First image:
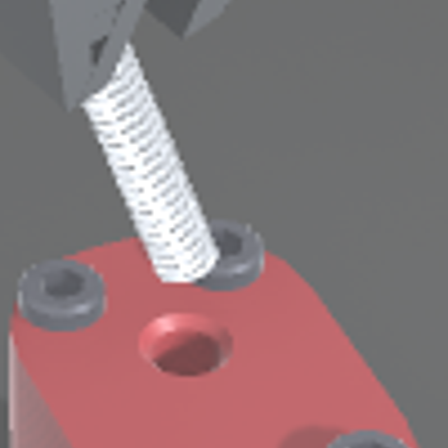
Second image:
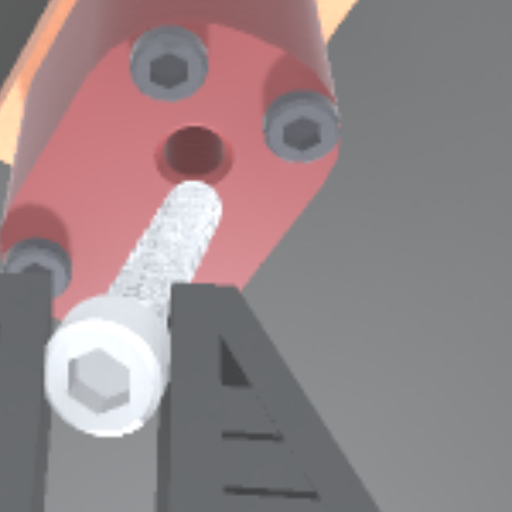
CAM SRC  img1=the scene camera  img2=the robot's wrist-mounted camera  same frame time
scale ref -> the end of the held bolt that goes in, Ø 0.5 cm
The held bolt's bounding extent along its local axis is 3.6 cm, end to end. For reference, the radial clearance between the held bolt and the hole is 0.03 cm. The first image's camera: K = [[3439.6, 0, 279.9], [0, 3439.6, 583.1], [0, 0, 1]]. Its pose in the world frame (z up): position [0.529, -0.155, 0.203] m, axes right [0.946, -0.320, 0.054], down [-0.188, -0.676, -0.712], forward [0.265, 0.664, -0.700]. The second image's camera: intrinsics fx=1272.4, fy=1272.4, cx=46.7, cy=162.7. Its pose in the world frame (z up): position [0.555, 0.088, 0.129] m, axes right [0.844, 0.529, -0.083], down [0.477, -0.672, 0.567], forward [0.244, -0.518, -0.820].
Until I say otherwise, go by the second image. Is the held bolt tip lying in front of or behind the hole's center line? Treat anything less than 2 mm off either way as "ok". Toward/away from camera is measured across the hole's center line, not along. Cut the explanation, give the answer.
ok
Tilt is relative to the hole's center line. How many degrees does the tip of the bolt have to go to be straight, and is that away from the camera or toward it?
19°, toward the camera
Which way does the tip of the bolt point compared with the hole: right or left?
Right
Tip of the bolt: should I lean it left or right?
Left.
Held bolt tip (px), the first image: [188, 264]
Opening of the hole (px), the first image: [186, 344]
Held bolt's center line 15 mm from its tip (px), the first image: [120, 105]
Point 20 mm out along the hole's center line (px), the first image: [195, 135]
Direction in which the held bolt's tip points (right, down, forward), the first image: [0.31, 0.71, 0.63]
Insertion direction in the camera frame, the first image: [-0.05, 0.71, 0.70]
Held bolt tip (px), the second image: [194, 206]
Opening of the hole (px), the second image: [194, 156]
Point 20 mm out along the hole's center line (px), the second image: [197, 298]
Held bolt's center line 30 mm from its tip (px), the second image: [120, 342]
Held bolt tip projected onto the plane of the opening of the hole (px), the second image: [193, 155]
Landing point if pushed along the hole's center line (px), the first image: [184, 344]
